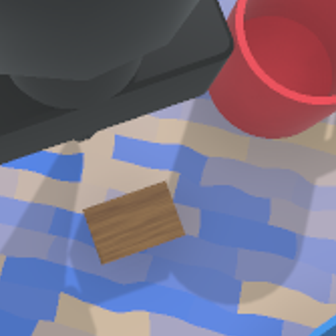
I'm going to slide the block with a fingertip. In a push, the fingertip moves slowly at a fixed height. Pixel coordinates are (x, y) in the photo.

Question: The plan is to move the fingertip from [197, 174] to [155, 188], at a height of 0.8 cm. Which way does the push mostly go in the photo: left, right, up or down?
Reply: left

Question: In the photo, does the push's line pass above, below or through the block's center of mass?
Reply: Above it

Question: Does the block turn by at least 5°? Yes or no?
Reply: Yes
